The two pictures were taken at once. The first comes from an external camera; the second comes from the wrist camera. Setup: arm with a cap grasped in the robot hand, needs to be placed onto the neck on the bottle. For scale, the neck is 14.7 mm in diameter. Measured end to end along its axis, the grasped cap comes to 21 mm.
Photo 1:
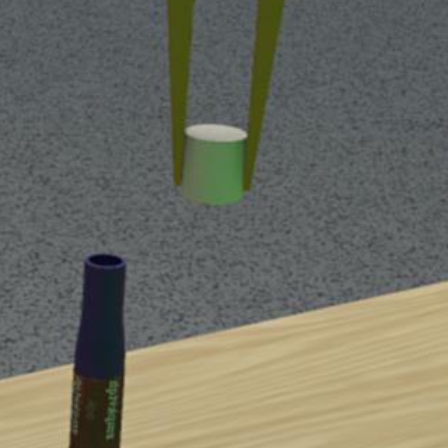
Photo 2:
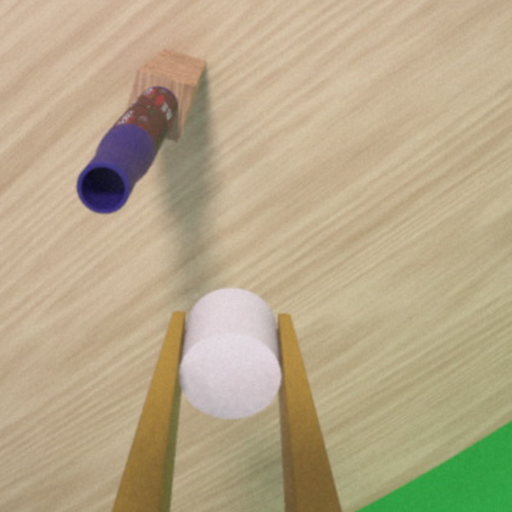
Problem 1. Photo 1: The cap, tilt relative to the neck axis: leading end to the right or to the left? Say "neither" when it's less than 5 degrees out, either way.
neither
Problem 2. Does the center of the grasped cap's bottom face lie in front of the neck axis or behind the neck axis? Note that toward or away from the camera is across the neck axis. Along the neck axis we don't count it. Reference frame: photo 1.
In front
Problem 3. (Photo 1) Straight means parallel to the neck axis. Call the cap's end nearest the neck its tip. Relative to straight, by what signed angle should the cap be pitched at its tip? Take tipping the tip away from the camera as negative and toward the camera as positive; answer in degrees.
-2°
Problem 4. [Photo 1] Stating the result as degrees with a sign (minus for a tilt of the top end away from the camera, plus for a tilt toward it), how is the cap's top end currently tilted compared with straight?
-2°
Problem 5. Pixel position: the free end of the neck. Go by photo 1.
(105, 260)
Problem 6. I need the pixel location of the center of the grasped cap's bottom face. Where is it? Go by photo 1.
(211, 195)
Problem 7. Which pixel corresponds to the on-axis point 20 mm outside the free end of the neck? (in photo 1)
(108, 205)
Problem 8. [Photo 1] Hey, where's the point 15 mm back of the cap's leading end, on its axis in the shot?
(214, 151)
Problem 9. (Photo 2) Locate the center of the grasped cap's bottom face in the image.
(231, 328)
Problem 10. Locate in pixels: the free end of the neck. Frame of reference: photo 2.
(102, 188)
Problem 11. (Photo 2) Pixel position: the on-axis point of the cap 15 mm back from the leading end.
(230, 361)
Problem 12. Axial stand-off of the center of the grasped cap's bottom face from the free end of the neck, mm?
34.4 mm
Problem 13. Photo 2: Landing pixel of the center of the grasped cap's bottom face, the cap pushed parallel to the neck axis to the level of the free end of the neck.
(233, 265)
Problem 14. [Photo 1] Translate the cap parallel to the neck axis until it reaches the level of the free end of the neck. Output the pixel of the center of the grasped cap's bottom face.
(204, 292)
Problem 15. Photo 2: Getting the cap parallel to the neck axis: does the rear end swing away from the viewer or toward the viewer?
Away
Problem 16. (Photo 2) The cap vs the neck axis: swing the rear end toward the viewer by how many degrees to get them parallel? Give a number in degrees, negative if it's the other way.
-2
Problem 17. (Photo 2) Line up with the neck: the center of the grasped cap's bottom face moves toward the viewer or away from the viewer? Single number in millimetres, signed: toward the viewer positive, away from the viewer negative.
11.3
